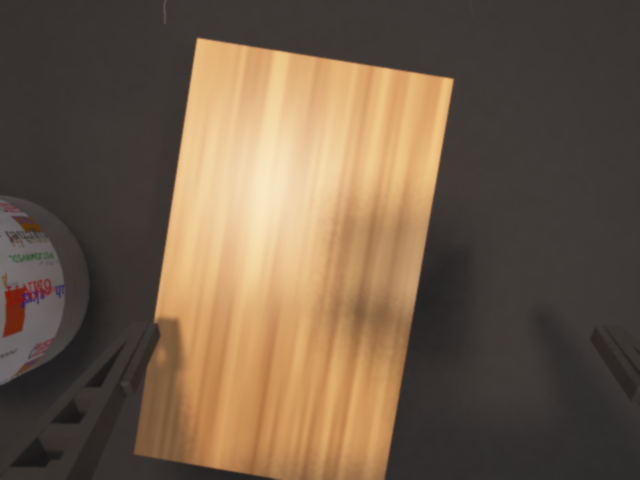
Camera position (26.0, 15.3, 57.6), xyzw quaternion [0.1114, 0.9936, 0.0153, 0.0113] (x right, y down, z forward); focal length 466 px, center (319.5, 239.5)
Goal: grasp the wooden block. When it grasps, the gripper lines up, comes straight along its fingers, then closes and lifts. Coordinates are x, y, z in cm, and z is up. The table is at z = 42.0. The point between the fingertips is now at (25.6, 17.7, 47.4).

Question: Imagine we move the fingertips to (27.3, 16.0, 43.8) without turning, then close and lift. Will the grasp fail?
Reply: No
